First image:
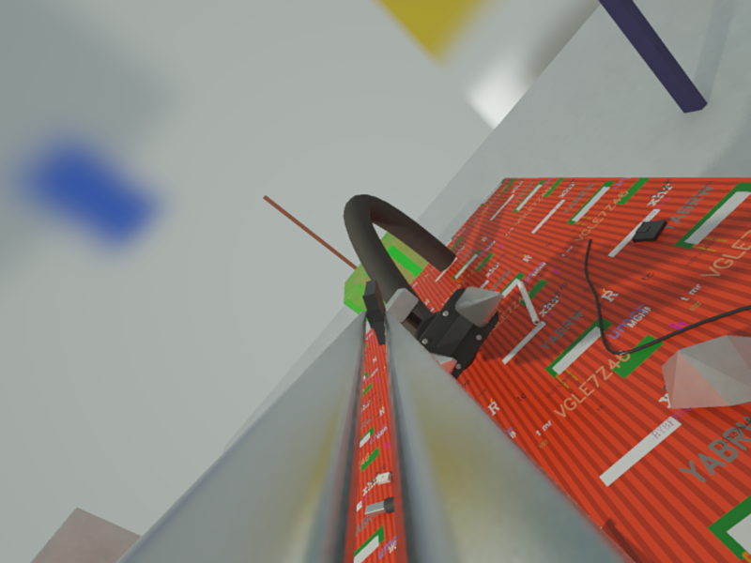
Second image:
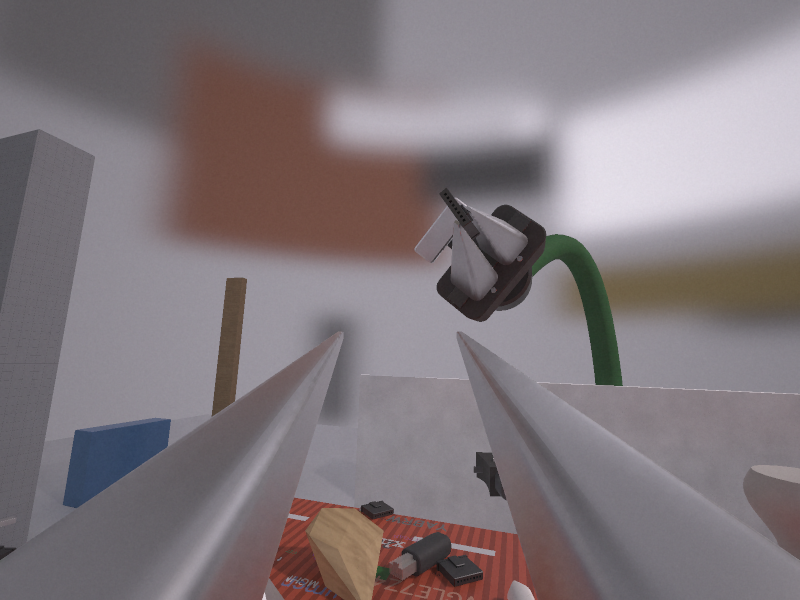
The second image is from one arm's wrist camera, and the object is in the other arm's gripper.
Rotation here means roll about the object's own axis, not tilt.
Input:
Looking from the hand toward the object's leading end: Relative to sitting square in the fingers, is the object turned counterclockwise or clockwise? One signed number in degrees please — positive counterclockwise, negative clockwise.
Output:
17
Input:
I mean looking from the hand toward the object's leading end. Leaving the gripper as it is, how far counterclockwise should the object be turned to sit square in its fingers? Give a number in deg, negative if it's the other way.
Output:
-17
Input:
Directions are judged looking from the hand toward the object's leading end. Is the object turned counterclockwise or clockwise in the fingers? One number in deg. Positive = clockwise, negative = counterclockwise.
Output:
-17
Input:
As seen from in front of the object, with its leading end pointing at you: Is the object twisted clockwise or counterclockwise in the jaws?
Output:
Clockwise
